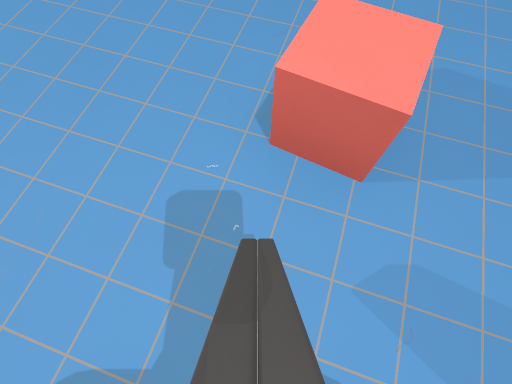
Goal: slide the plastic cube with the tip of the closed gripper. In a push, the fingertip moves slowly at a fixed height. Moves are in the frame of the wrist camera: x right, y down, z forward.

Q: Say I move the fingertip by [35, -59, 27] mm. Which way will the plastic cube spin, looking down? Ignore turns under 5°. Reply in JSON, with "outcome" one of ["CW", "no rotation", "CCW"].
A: {"outcome": "no rotation"}

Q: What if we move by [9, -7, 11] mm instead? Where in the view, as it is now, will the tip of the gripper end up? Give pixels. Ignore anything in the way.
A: [279, 232]

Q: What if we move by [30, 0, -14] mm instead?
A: [361, 268]

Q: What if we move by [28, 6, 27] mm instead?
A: [320, 257]

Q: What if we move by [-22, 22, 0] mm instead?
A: [194, 322]

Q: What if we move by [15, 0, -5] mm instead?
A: [302, 260]

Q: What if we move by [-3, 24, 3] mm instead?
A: [249, 323]
